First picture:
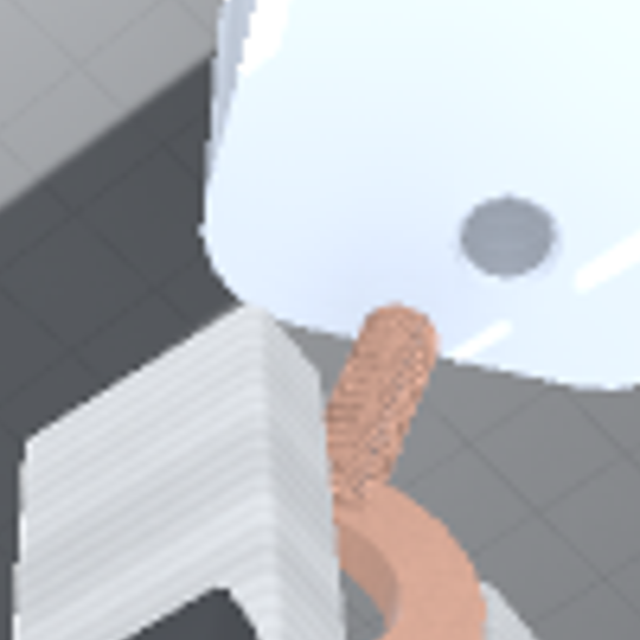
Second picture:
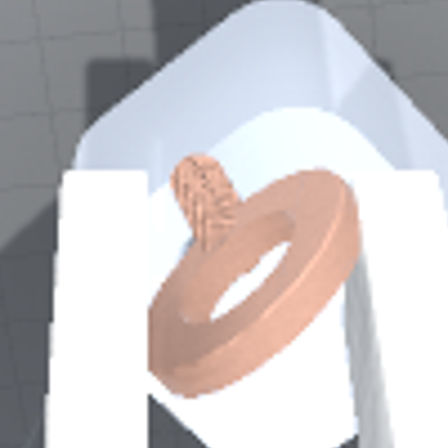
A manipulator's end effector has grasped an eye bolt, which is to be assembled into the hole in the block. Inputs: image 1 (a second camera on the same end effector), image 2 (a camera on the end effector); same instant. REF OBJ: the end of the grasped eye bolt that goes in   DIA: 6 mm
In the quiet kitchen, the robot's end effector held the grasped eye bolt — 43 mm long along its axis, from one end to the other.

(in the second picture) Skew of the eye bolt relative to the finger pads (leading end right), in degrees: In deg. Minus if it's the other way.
-8

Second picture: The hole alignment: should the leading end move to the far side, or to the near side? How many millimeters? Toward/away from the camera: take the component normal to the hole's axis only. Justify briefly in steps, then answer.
The second picture: leading end at (197, 179), hole at (213, 259)
The first picture: leading end at (400, 337), hole at (507, 243)
Let g be the gap along the axis, d the offset away from the second picture's camera, and s the offset to the right in the second picture
s ≈ -1.3 mm
In the second picture it looks -8.5 mm out along the axis: 0.53 g + 0.85 d + 0.01 s = -8.5
In the first picture it looks 6.0 mm out along the axis: 0.53 g - 0.44 d - 0.73 s = 6.0
Solving: g = 0.8 mm, d = -10.5 mm
=> far side, 10.5 mm

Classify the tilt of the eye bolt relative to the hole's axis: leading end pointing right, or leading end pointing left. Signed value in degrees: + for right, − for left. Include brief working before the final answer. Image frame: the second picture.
Leading end at (197, 179)
30 mm back along its center line: (248, 277)
If it were straight, that would be at (204, 339)
The difference has a component of 46.7 px right
At about 10.88 px/mm, that's 46.7 / 10.88 = 4.3 mm
Its tail end leans asin(4.3 / 30) = 8° that way, so its leading end points left
=> -8

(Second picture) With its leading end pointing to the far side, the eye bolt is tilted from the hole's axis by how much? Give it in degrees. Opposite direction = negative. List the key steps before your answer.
Leading end at (197, 179)
30 mm back along its center line: (248, 277)
If it were straight, that would be at (204, 339)
The difference has a component of 54.2 px to the near side
At about 9.08 px/mm, that's 54.2 / 9.08 = 6.0 mm
Its tail end leans asin(6.0 / 30) = 12° that way, so its leading end points to the far side
=> 12

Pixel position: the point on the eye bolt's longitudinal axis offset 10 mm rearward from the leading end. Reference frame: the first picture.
(368, 415)

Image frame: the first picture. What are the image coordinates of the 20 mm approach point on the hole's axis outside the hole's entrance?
(522, 405)

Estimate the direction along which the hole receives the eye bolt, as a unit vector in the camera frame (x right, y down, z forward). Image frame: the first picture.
[0.06, -0.58, 0.81]

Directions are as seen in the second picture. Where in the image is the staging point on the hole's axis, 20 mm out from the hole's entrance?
(219, 364)

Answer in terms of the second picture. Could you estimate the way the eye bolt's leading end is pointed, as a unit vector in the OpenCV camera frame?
[-0.13, -0.29, 0.95]

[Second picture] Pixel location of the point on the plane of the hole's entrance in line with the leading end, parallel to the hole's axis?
(197, 175)

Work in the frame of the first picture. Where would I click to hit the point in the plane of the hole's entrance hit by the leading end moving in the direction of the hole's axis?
(400, 330)

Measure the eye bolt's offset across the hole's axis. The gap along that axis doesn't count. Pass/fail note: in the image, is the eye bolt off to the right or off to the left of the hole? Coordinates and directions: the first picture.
Off to the left

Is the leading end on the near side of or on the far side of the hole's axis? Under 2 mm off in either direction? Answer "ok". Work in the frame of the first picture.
far side

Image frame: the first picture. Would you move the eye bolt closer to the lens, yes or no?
Yes
